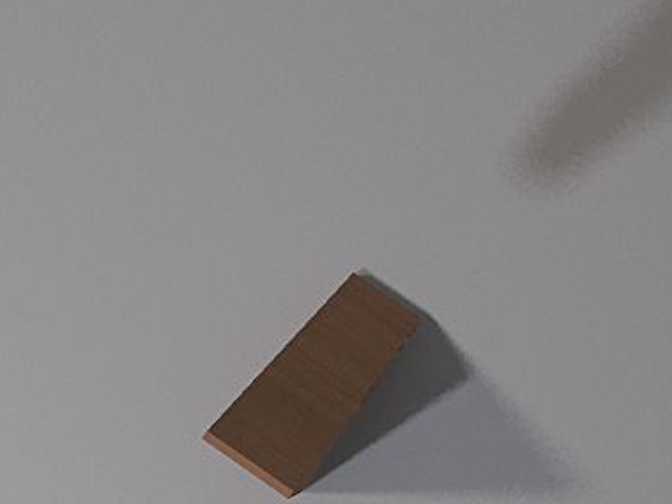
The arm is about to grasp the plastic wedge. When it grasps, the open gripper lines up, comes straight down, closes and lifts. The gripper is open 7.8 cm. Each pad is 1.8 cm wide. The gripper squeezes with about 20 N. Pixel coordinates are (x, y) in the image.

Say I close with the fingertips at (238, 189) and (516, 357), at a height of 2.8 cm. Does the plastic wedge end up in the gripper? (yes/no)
no
